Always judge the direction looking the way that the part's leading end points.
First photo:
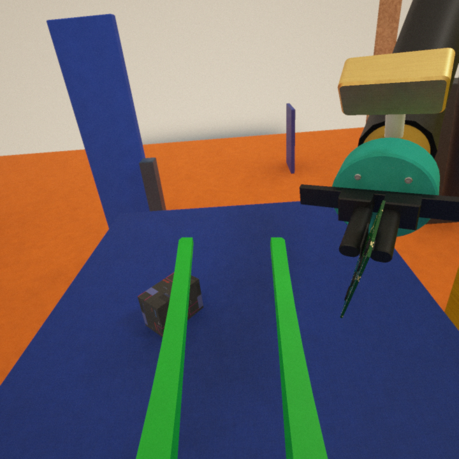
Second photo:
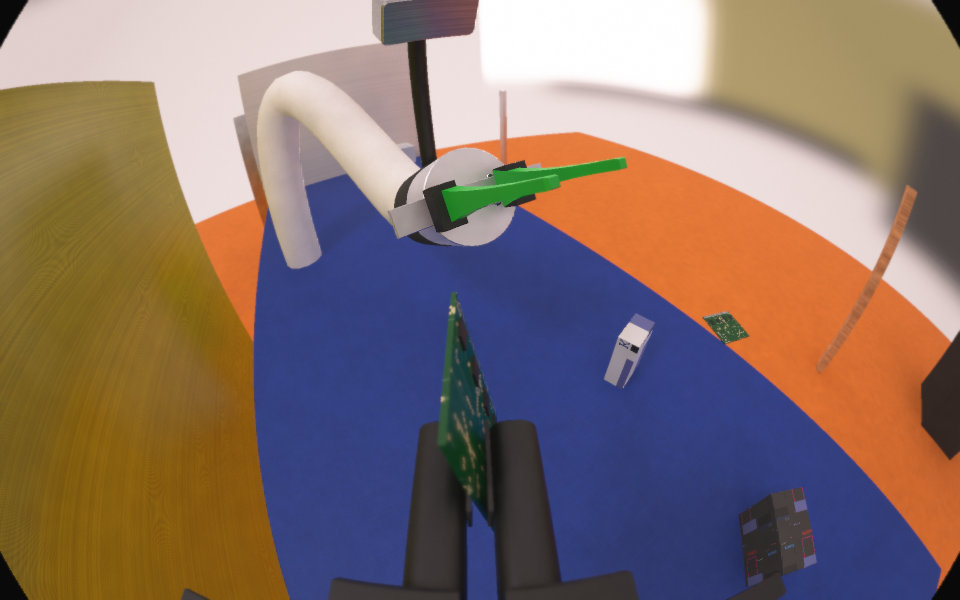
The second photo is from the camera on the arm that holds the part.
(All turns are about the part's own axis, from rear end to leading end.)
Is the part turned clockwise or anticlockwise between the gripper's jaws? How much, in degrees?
Anticlockwise, 13 degrees
